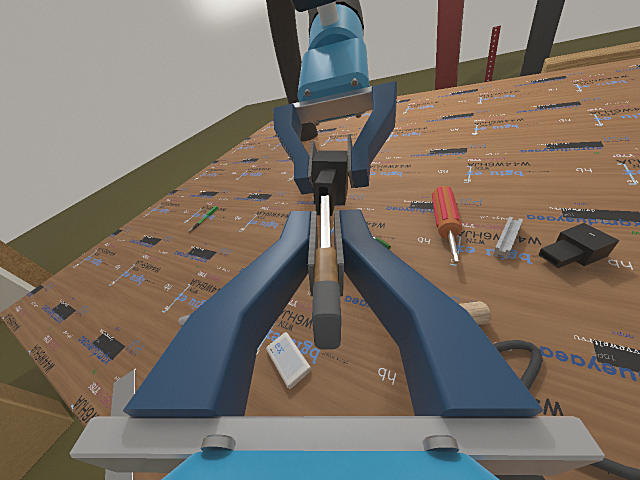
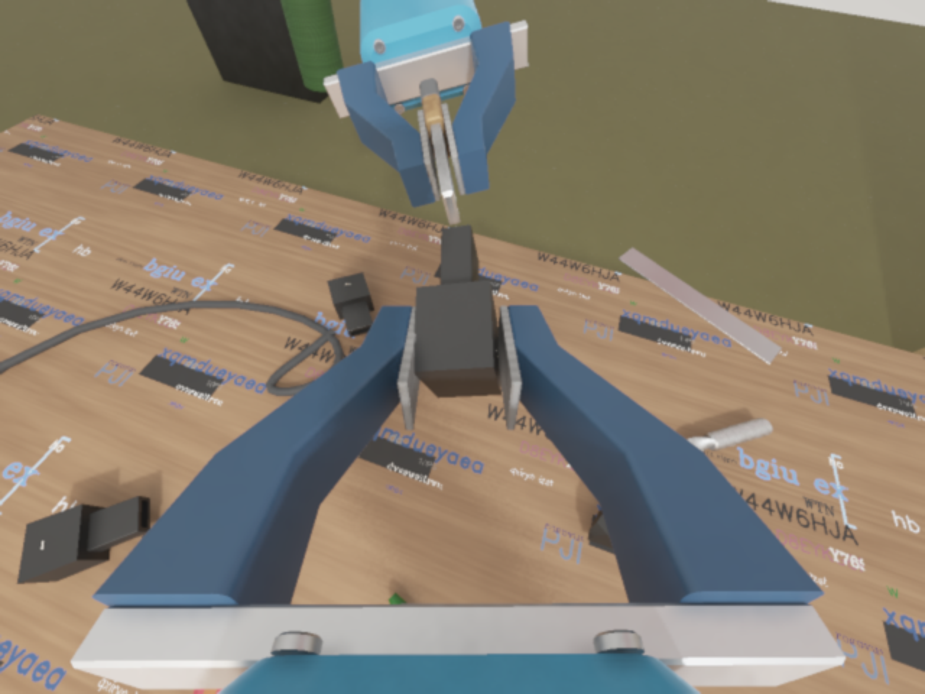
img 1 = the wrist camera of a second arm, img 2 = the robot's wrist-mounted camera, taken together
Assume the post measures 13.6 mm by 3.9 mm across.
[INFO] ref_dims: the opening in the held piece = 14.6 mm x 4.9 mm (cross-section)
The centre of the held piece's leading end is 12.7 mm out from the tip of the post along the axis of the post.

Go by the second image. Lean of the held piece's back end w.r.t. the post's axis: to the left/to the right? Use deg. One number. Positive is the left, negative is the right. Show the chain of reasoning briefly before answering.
Leading end at x=461, y=245
30 mm back along its center line: x=461, y=331
If it were straight, that would be at x=475, y=325
The difference has a component of 15.3 px to the left
At about 3.51 px/mm, that's 15.3 / 3.51 = 4.4 mm
Its back end leans asin(4.4 / 30) = 8° that way, so its leading end points to the right
=> +8

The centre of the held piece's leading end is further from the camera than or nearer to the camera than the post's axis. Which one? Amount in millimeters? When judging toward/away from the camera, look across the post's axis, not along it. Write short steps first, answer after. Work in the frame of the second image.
The second image: leading end at x=461, y=245, post at x=451, y=210
The first image: leading end at x=323, y=200, post at x=325, y=207
Let g be the gap along the axis, d the offset away from the second image's camera, and s the offset to the right in the second image
s ≈ 1.1 mm
In the second image it looks 10.8 mm out along the axis: 0.66 g + 0.75 d = 10.8
In the first image it looks 3.8 mm out along the axis: 0.52 g - 0.85 d - 0.05 s = 3.8
Solving: g = 12.7 mm, d = 3.2 mm
=> Further, 3.2 mm

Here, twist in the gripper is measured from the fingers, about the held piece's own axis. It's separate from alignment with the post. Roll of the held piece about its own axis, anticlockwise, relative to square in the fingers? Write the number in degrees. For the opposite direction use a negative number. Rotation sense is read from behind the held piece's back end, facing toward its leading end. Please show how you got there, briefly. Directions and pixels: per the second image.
Across its leading end, its midline runs from x=447, y=247 to x=475, y=244
Square in the fingers, that would run from x=447, y=245 to x=475, y=245
So it's rolled about 10° anticlockwise
=> +10

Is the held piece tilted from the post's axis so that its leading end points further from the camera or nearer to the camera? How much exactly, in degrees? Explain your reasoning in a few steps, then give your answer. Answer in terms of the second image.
If it were straight, the held piece would be seen about 47° from end-on
It's seen about 52° from end-on
Its back end leans 52 - 47 = 5° further from the camera, so its leading end points nearer to the camera
=> Nearer, 5°

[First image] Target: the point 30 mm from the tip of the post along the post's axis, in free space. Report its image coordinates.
x=324, y=179

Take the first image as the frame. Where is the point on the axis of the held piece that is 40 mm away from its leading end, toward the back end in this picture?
x=332, y=174

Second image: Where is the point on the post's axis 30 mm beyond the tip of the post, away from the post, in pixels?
x=464, y=282

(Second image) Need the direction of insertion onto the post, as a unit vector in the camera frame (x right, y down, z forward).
[-0.14, -0.88, 0.46]

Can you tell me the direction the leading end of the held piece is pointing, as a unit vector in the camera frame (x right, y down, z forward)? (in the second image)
[0.00, -0.93, 0.37]

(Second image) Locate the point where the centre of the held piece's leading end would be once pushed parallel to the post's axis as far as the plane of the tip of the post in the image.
x=456, y=217

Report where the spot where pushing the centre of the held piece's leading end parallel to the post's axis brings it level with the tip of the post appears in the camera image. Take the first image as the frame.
x=323, y=213

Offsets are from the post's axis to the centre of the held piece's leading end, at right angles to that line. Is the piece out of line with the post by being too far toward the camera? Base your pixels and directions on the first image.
No

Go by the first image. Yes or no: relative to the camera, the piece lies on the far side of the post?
Yes
